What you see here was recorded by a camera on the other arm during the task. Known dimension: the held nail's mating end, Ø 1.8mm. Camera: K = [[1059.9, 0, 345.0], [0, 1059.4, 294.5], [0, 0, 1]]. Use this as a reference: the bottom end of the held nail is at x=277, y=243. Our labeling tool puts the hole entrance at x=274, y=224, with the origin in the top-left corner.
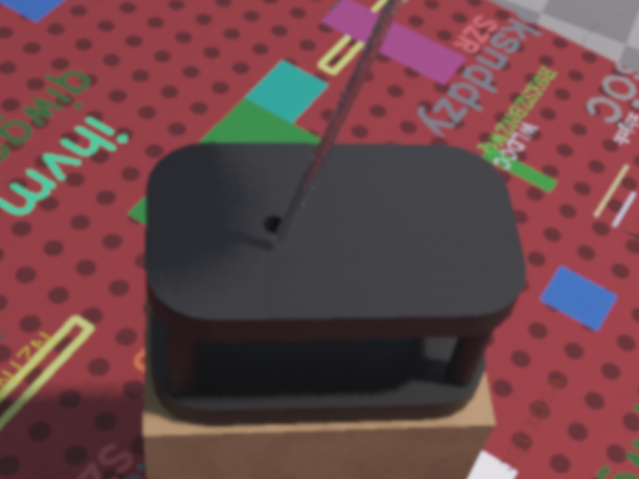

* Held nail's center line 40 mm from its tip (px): x=374, y=43
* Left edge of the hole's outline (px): x=263, y=223
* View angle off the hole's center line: 38°
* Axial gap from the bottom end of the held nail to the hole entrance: 1 mm
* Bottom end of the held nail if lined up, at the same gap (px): x=274, y=220
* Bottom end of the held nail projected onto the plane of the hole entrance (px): x=277, y=248

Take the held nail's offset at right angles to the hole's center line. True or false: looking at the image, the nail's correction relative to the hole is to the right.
False

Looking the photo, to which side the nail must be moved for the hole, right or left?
Left

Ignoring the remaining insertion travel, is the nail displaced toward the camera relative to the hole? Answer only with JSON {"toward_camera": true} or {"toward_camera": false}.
{"toward_camera": true}

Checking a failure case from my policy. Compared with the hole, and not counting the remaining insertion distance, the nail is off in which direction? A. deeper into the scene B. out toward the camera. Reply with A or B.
B

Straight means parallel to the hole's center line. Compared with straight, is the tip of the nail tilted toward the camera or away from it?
The tip is tilted 3° toward the camera.

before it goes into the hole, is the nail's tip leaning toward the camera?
yes
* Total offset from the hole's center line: 4 mm
